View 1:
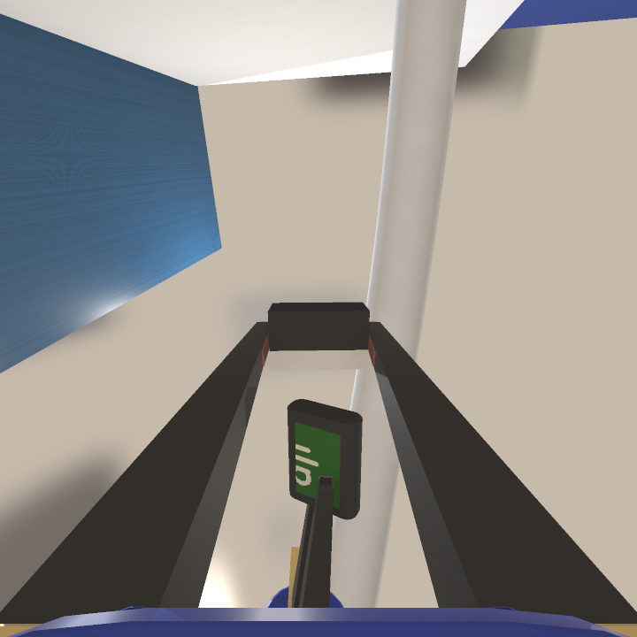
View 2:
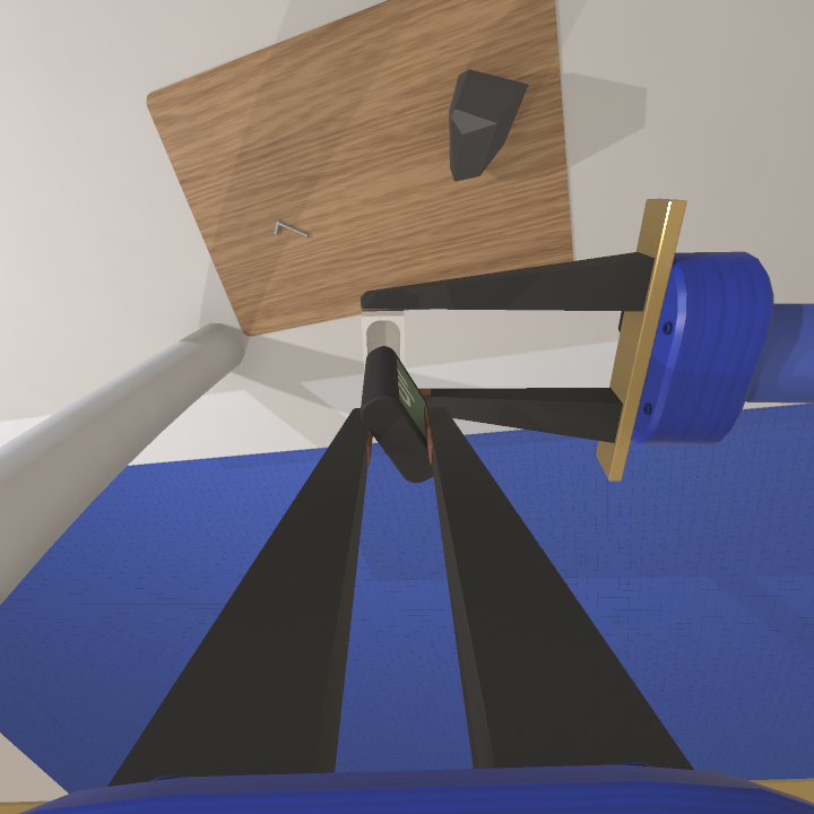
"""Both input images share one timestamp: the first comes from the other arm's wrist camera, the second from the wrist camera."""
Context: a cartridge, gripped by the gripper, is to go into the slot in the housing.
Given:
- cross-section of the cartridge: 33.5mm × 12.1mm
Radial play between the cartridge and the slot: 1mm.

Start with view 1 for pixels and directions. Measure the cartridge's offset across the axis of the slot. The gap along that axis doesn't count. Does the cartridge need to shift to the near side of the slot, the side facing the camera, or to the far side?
far
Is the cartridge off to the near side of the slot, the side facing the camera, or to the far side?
near
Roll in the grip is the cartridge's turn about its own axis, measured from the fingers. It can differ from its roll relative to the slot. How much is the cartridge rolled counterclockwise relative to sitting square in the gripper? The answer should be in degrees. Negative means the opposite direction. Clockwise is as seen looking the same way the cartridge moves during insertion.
30
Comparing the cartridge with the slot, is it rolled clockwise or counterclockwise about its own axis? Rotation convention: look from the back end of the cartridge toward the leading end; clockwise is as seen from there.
Counterclockwise
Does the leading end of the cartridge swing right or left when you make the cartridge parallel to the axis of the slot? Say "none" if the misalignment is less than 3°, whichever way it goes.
none
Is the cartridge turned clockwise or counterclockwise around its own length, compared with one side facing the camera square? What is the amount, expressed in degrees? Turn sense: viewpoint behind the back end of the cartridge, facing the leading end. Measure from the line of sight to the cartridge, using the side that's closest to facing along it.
28° counterclockwise
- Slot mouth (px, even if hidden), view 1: (318, 361)
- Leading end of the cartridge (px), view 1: (323, 410)
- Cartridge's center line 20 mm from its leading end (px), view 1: (323, 452)
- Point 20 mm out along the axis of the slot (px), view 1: (318, 404)
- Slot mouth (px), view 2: (384, 360)
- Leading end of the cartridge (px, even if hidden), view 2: (397, 383)
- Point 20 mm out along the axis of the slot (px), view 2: (384, 378)
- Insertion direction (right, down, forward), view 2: [-0.04, -0.45, 0.89]
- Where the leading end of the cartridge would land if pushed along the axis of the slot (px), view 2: (396, 364)
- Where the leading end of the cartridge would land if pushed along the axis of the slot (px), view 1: (323, 366)
